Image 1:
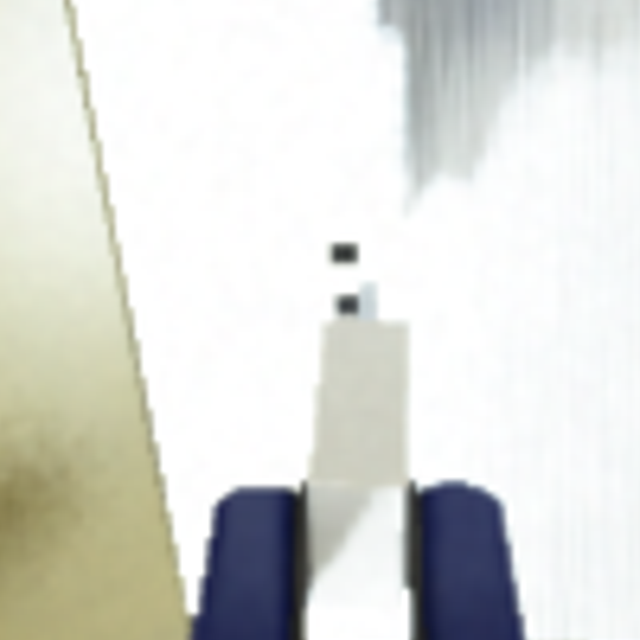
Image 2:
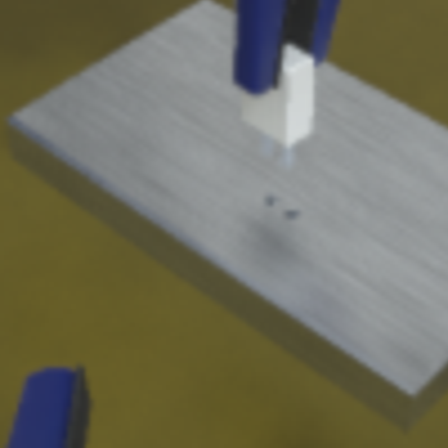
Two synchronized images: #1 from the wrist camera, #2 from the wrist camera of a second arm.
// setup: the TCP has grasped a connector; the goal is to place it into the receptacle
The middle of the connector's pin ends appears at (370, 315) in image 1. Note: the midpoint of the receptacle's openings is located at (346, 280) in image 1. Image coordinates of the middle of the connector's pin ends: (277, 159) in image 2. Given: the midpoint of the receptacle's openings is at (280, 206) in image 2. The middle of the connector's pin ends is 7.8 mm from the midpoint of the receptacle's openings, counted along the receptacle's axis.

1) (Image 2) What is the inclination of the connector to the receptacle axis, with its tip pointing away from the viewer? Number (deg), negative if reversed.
-3

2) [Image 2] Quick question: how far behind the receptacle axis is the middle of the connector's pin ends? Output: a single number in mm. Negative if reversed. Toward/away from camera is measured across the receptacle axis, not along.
4.1

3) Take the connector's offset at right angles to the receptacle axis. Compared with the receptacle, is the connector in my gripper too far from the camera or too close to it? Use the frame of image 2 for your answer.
It's too far from the camera.

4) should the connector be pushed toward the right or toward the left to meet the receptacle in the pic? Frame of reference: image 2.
toward the right

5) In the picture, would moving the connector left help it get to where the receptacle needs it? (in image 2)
No
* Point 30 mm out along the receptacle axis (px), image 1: (313, 586)
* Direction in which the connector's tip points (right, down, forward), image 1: [0.04, -0.60, 0.80]
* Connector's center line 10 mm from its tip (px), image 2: (277, 114)
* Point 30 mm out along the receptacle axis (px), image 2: (285, 75)
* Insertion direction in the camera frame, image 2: [-0.04, 0.71, 0.70]
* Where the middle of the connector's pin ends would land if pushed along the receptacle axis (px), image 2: (276, 190)
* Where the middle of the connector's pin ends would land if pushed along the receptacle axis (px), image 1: (377, 245)

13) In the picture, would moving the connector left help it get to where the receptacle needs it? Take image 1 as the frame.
Yes

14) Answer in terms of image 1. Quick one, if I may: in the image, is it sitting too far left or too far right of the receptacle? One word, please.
right
